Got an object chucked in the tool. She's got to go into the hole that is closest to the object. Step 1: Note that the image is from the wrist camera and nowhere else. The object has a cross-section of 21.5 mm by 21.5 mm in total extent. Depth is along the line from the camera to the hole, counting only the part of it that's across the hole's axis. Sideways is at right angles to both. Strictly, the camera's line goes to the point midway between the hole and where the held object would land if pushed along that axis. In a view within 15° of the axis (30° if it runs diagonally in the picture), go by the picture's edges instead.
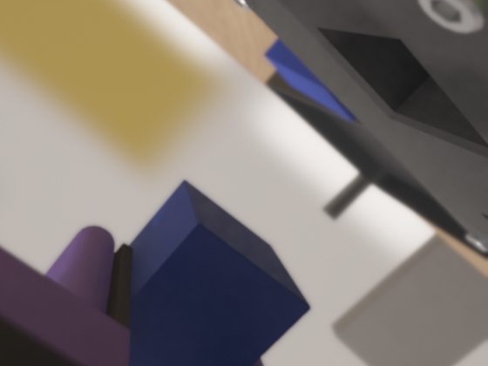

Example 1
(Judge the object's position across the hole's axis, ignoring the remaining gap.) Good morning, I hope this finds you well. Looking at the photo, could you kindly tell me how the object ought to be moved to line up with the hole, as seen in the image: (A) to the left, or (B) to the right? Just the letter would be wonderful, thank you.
B
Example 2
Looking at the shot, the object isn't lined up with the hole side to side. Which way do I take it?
Right
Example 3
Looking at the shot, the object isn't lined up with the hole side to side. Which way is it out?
Left
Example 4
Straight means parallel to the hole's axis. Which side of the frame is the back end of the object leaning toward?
Right
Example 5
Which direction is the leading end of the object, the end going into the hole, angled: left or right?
left
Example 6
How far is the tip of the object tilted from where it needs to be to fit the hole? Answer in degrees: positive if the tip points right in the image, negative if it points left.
-2°
